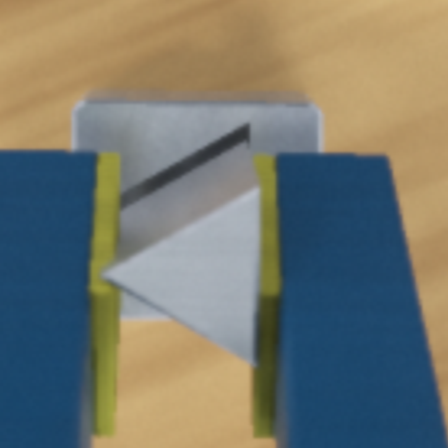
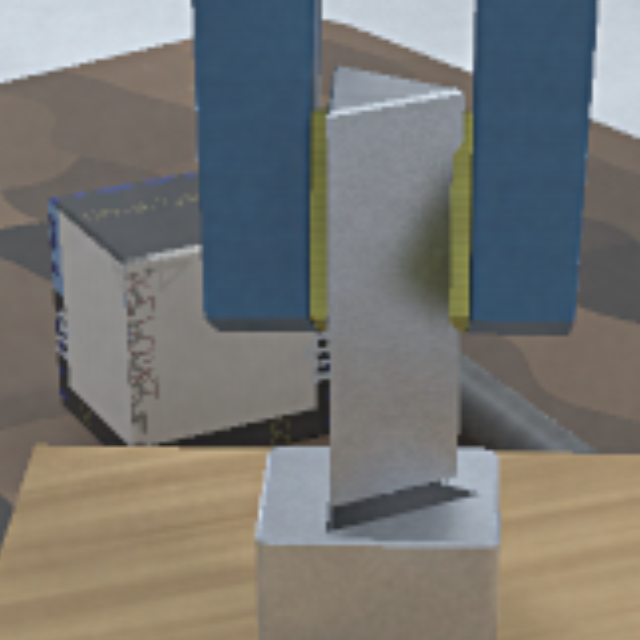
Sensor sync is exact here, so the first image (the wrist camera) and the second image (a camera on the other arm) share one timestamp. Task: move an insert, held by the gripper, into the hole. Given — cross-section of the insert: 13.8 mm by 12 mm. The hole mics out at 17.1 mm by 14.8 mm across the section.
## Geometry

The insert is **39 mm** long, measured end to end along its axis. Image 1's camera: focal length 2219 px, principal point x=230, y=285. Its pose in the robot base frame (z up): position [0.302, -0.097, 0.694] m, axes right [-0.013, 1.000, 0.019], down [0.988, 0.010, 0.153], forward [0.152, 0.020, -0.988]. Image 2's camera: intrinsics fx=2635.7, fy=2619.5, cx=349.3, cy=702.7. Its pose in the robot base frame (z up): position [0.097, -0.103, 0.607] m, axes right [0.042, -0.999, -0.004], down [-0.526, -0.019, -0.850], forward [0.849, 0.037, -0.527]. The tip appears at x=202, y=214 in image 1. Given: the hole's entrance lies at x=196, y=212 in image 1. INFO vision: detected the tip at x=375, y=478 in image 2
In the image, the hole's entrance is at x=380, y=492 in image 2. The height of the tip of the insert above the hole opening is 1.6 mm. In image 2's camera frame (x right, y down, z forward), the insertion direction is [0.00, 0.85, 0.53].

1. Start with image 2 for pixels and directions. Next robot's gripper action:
It's lined up and straight, so slide it straight in.
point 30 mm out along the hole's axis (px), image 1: x=197, y=257
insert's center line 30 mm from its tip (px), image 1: x=204, y=260
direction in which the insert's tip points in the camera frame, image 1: [-0.02, -0.15, 0.99]
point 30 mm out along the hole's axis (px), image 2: x=381, y=202
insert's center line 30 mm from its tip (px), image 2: x=375, y=185
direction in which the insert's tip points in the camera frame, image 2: [0.01, 0.85, 0.53]
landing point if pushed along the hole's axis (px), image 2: x=375, y=492
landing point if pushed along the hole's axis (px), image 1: x=202, y=212
